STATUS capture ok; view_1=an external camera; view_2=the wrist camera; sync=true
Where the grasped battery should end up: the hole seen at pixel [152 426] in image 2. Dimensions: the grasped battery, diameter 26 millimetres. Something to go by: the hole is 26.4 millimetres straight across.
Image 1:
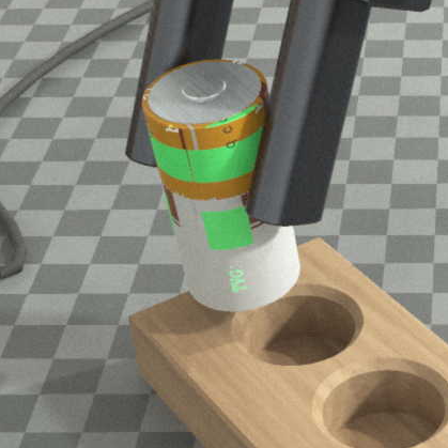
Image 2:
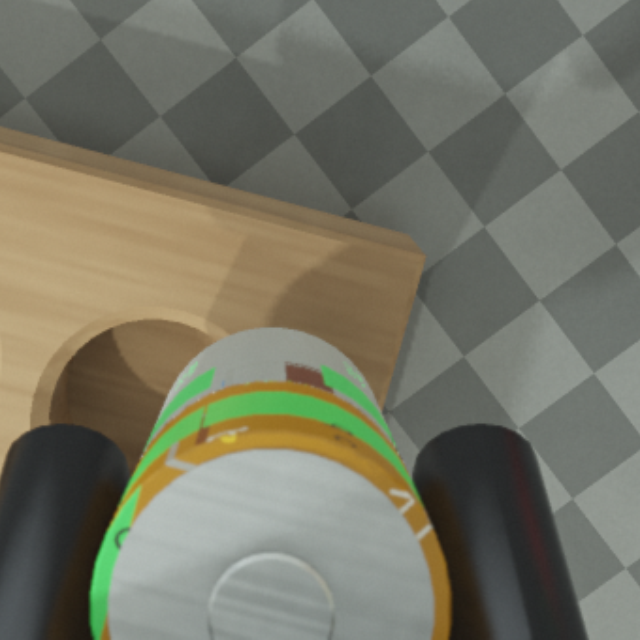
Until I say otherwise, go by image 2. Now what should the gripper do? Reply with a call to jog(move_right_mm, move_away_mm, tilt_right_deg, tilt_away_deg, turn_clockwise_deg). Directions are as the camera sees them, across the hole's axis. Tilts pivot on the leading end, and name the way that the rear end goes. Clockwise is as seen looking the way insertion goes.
jog(-14.3, 3.5, 1, 5, 0)
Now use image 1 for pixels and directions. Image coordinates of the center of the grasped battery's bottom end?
(244, 275)
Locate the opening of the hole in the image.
(297, 323)
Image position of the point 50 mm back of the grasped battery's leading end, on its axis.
(204, 91)
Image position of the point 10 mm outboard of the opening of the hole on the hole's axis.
(293, 288)
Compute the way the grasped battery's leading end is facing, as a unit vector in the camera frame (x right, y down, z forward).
[0.06, 0.75, 0.66]
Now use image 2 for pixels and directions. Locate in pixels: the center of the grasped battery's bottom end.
(271, 437)
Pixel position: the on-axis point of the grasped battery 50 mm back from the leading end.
(271, 611)
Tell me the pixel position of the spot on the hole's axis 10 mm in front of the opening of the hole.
(143, 455)
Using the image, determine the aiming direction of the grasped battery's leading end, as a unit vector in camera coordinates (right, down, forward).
[0.00, -0.02, 1.00]
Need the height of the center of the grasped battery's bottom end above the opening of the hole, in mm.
8 mm
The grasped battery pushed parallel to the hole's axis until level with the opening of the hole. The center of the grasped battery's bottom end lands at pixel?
(270, 415)
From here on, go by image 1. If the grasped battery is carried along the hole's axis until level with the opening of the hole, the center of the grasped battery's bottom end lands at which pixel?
(247, 302)
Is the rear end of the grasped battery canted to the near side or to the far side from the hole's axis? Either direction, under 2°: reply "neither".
near side
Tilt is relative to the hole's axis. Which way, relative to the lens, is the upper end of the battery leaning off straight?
Toward the lens
